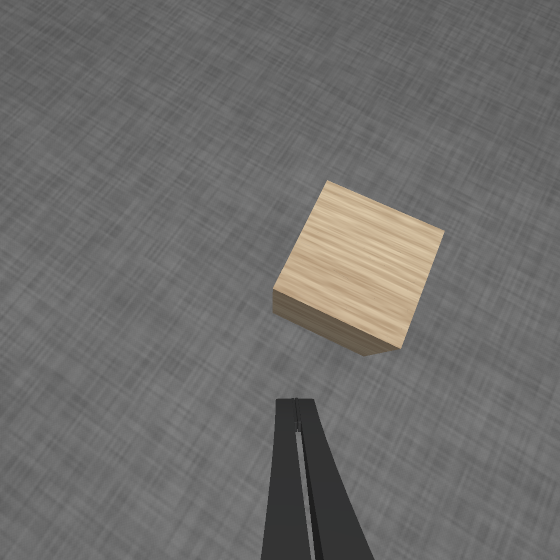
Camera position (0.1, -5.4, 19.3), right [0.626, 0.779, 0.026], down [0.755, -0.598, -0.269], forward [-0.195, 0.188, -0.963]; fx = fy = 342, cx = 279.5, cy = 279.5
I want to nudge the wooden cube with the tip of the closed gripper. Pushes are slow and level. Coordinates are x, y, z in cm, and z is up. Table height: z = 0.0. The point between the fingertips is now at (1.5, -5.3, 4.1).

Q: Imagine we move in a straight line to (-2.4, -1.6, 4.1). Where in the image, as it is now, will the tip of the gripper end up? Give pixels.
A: (302, 278)

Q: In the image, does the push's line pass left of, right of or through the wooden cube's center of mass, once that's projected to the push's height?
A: Left of it

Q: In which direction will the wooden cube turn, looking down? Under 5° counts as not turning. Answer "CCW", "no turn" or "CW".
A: CW

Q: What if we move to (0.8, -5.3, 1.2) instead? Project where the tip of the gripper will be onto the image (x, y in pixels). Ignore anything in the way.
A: (281, 385)

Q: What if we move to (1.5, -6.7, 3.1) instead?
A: (268, 421)

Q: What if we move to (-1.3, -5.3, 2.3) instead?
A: (255, 352)
